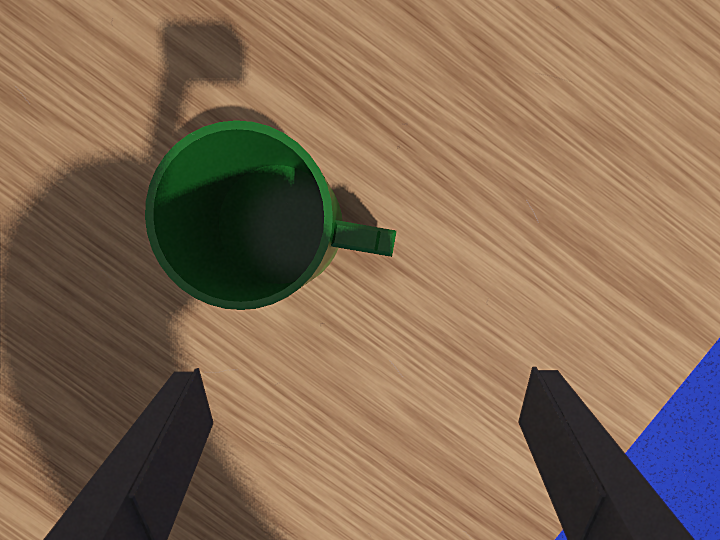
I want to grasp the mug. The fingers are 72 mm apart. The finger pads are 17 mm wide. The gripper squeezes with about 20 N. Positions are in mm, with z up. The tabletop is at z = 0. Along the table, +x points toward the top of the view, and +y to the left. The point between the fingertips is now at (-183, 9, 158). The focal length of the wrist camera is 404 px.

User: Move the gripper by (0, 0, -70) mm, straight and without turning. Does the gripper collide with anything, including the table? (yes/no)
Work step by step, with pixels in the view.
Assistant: Path of the gripper's tip: (365, 395) to (364, 329)
Height above the table: 158 mm to 88 mm
Nothing is in the way.
Answer: no

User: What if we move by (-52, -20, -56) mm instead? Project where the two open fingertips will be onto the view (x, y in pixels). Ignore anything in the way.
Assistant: (321, 475) and (515, 475)

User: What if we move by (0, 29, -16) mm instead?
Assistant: (121, 373) and (389, 371)

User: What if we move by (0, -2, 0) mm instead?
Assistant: (216, 396) and (534, 395)

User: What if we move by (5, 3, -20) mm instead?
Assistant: (223, 351) and (484, 350)

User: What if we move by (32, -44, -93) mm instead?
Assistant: (382, 249) and (542, 247)

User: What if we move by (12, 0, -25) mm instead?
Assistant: (239, 323) and (490, 321)
